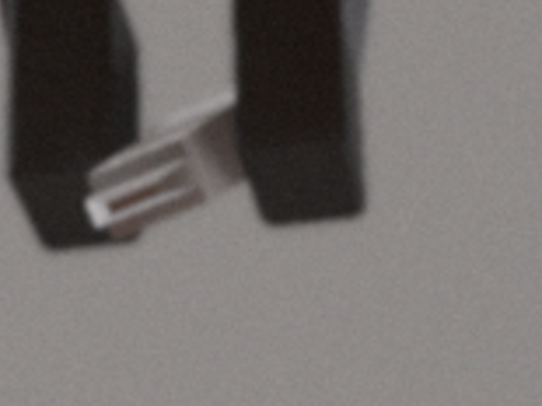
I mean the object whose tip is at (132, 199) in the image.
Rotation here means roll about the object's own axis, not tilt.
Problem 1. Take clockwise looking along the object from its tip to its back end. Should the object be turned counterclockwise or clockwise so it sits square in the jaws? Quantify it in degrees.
16° clockwise
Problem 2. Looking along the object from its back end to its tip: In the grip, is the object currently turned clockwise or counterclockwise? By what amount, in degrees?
16° clockwise
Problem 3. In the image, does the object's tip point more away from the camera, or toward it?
Toward
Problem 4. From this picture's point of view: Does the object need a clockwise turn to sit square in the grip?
Yes
